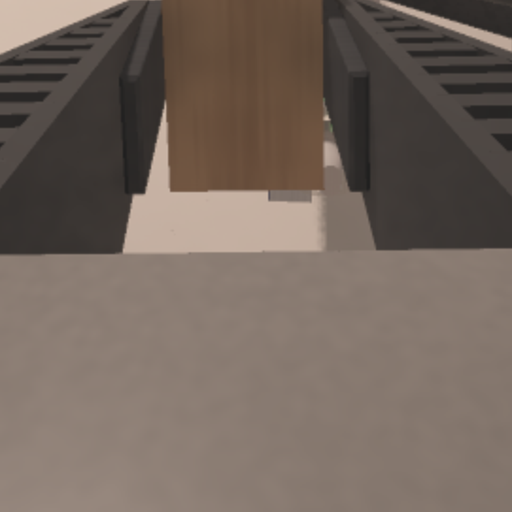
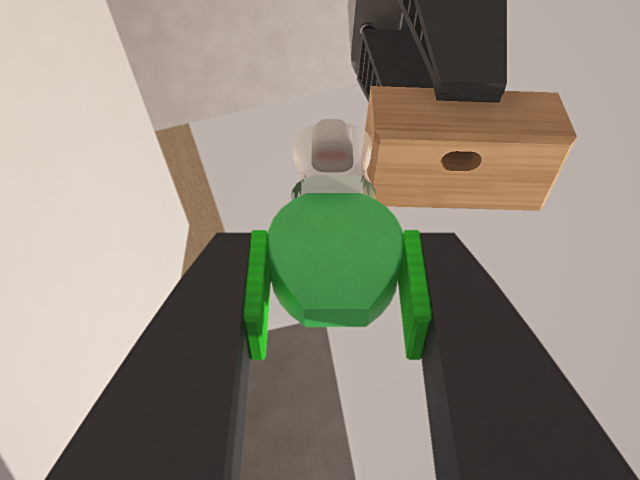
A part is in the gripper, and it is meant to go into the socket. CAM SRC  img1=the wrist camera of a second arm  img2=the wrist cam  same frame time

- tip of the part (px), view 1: (330, 181)
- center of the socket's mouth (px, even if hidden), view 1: (270, 27)
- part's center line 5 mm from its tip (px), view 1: (326, 165)
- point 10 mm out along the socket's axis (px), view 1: (267, 8)
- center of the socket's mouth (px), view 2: (461, 161)
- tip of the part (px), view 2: (331, 126)
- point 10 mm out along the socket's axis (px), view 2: (468, 195)
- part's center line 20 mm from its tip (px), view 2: (333, 200)
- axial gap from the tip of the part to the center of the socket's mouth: 1.7 mm
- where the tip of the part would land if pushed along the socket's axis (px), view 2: (331, 120)
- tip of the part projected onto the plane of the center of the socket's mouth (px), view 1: (331, 186)
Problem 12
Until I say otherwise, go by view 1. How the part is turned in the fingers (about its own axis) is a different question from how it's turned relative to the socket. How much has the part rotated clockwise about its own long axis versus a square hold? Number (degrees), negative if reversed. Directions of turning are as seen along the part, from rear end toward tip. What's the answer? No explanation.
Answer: 0
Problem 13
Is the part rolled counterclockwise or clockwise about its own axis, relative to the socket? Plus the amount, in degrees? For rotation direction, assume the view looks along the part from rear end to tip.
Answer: 3° counterclockwise
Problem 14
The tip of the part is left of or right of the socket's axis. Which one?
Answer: right
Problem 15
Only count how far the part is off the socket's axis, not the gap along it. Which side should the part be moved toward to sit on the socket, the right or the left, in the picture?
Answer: left
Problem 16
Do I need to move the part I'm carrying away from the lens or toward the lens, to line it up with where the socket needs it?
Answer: I need to move it toward the lens.
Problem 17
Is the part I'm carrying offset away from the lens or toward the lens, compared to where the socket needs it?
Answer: It's offset away from the lens.
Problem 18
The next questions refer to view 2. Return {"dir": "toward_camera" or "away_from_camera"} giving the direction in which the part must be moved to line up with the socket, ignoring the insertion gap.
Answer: {"dir": "away_from_camera"}
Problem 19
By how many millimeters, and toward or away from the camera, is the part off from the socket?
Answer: 16.1 mm toward the camera.
